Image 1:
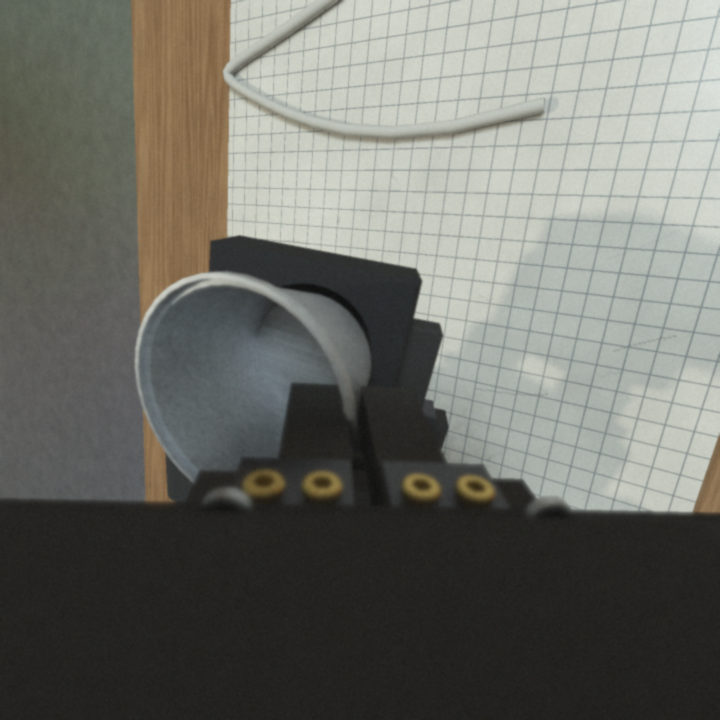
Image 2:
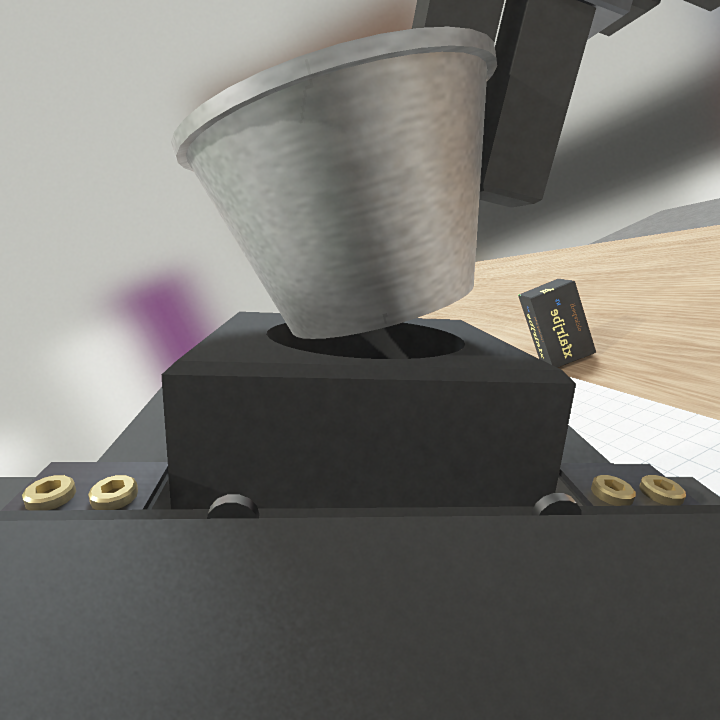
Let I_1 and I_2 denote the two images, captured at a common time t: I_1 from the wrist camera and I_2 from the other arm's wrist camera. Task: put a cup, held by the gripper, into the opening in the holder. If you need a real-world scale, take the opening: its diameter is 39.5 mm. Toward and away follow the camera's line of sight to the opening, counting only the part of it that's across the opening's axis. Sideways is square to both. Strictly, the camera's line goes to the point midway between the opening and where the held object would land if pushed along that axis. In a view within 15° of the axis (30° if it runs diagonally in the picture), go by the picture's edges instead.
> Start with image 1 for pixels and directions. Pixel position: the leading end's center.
(311, 356)

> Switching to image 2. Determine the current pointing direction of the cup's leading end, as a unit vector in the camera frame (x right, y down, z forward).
[0.26, 0.92, 0.30]

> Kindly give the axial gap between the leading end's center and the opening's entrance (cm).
0.59 cm

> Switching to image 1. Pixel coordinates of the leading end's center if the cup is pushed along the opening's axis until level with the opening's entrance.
(314, 350)

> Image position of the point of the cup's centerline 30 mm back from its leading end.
(247, 395)

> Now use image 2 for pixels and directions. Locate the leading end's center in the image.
(380, 306)

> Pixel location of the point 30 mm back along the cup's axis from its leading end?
(339, 145)

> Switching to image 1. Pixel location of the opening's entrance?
(305, 348)

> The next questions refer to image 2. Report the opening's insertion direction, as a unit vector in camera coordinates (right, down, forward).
[-0.05, 0.97, 0.26]

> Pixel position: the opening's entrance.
(365, 334)

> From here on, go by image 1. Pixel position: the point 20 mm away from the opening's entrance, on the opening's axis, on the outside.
(291, 374)

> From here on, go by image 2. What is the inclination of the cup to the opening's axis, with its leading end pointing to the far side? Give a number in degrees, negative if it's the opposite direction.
4

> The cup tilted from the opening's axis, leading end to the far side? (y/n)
yes

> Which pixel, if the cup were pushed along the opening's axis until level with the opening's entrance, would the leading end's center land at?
(378, 334)
